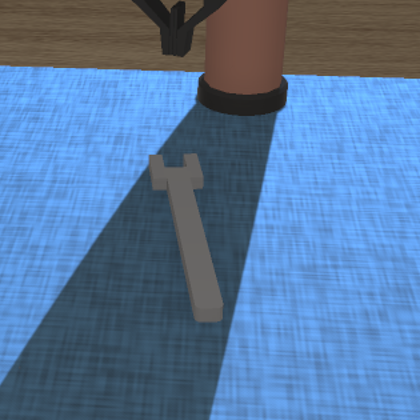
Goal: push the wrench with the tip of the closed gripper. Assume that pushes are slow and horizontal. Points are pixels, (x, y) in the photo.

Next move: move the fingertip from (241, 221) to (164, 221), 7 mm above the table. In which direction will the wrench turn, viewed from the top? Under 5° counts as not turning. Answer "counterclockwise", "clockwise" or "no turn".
clockwise
